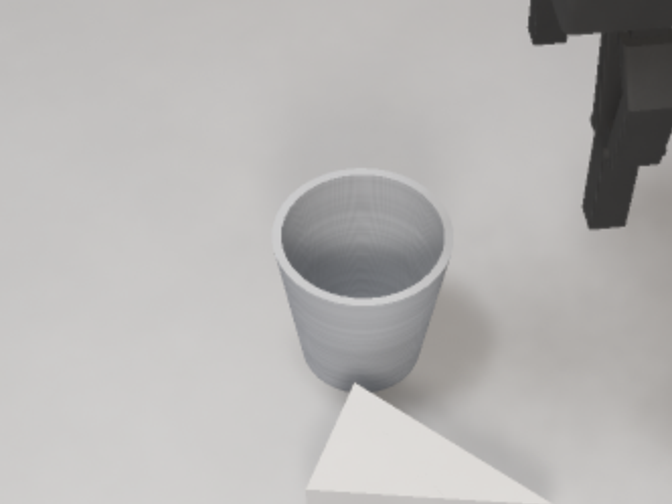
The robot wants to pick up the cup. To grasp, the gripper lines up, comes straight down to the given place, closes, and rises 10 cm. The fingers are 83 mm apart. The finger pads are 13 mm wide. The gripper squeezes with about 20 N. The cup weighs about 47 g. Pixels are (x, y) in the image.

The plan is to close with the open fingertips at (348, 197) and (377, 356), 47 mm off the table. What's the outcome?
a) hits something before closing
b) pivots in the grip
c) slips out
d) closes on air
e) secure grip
e
